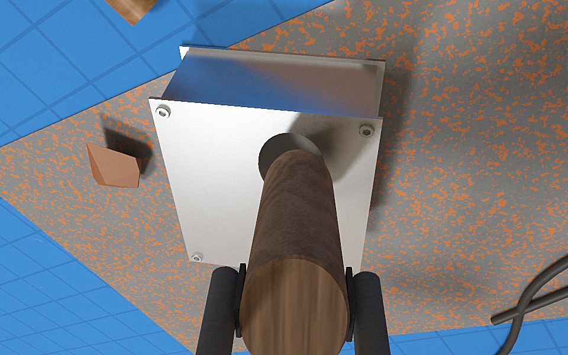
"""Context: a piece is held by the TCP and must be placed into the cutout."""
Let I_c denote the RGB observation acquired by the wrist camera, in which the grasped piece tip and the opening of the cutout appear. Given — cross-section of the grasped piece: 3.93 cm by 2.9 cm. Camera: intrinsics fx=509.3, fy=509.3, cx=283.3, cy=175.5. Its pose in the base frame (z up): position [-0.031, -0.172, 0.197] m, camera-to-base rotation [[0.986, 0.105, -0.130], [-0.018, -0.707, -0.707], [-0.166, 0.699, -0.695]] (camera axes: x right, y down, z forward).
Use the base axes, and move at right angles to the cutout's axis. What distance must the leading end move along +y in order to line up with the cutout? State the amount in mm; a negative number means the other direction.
1
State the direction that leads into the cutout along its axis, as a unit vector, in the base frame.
[0.00, 0.00, -1.00]
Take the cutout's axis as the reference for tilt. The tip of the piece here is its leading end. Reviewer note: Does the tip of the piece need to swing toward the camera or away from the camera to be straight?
The tip needs to swing 24° toward the camera.
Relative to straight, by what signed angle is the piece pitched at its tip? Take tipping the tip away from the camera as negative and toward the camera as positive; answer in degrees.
-24°
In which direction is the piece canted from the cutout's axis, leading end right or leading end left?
left
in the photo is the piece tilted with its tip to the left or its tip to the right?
left
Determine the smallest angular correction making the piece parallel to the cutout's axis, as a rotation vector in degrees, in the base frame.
[23, -7, 0]
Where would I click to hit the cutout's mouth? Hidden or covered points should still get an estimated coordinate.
(291, 168)
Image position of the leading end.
(297, 193)
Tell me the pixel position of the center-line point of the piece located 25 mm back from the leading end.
(297, 221)
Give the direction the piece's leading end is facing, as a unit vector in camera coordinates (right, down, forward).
[0.04, -0.37, 0.93]
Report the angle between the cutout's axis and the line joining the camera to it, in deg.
45
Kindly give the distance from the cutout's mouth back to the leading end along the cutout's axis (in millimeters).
14
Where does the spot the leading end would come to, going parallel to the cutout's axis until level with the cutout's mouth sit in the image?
(302, 170)
